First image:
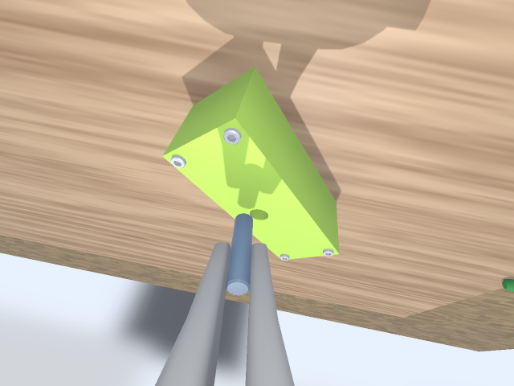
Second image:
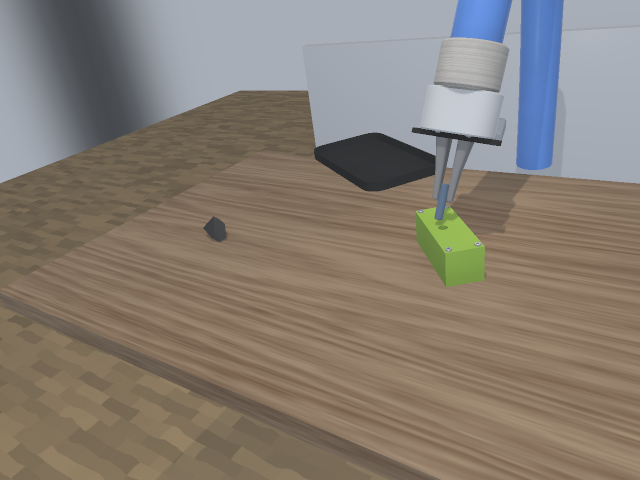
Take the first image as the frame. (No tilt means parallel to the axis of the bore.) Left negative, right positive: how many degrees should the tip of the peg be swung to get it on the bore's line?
6°
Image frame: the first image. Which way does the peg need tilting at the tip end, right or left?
Right
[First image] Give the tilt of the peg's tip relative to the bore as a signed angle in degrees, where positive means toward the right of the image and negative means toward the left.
-6°
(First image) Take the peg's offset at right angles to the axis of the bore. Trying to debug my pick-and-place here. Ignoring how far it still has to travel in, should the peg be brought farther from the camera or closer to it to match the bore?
Farther
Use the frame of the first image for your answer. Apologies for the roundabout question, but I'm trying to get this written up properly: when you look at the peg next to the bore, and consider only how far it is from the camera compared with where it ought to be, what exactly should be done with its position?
Move it farther from the camera
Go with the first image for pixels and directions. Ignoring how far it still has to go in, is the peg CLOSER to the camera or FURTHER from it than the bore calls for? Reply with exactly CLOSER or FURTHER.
CLOSER
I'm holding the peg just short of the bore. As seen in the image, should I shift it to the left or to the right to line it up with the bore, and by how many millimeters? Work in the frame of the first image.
To the right, 7.4 mm
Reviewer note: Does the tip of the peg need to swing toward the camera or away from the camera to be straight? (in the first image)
The tip needs to swing 20° toward the camera.
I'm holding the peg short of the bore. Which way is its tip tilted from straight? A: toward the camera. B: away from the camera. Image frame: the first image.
B
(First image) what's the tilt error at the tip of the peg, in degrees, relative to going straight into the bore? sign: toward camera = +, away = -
-20°
